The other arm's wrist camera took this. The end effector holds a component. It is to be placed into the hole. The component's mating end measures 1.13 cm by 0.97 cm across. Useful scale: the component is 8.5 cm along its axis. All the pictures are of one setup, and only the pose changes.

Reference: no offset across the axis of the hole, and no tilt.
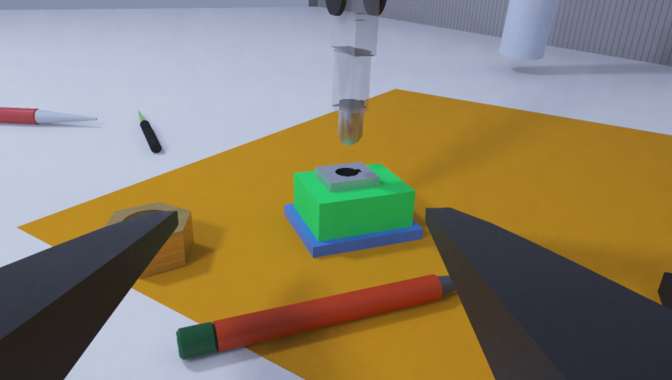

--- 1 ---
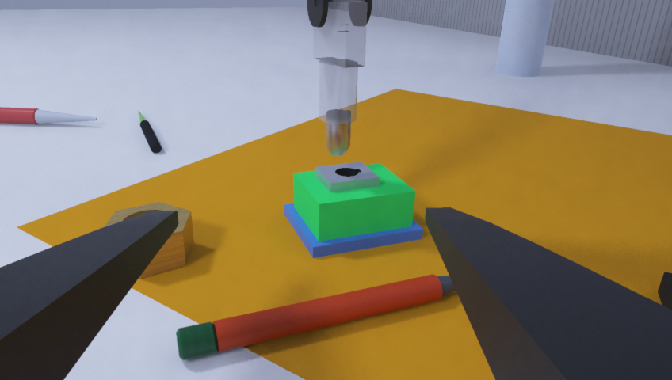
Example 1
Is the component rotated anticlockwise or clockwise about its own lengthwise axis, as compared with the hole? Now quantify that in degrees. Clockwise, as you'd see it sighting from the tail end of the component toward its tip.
anticlockwise, 9°
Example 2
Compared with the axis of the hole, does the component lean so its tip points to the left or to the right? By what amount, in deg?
right, 1°
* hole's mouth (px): (346, 172)

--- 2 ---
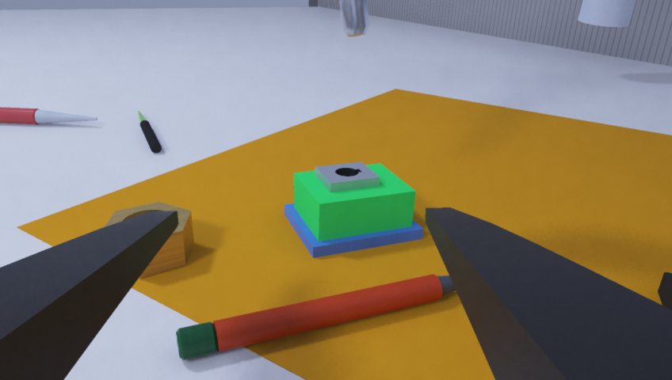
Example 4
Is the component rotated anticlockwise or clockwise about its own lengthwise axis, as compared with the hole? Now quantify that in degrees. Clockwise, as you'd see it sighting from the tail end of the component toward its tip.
clockwise, 12°
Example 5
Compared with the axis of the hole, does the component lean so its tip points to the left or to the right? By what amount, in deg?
right, 10°
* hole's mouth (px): (346, 172)

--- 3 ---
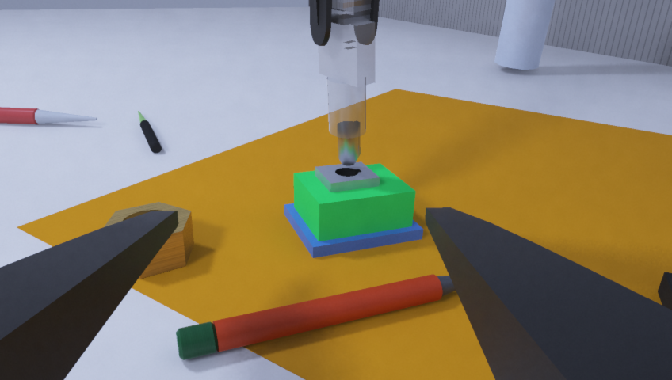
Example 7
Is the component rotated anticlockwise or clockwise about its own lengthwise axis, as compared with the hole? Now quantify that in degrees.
anticlockwise, 16°
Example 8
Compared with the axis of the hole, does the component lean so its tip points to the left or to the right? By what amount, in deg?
right, 4°
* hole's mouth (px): (346, 172)
